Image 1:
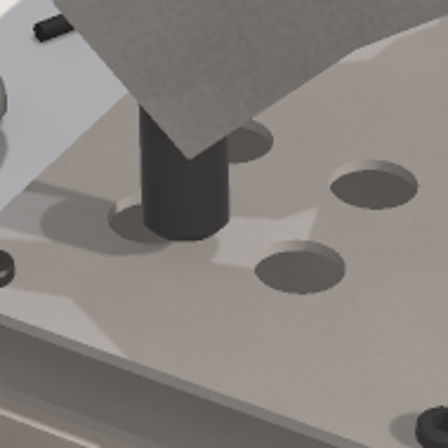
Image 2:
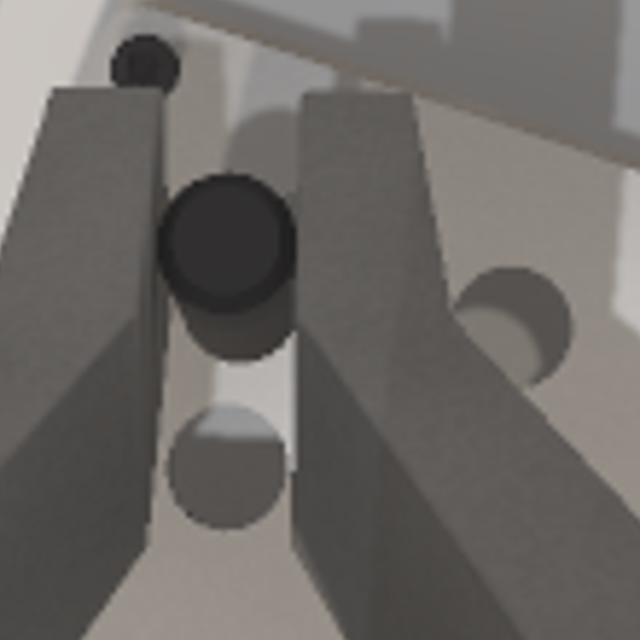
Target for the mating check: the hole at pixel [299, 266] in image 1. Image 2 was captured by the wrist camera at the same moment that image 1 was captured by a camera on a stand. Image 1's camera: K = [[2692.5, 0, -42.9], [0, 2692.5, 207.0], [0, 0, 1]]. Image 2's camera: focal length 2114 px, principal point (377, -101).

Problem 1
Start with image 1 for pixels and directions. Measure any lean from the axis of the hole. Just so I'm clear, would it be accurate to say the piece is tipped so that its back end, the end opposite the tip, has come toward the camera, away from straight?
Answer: No

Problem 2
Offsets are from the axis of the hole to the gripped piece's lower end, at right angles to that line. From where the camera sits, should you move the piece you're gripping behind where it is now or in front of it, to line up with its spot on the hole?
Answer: In front

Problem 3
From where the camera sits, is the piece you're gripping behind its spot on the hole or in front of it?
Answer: Behind

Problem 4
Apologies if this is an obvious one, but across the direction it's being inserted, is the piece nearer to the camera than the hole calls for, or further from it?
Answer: further

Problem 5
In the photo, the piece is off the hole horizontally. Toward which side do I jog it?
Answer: The right side
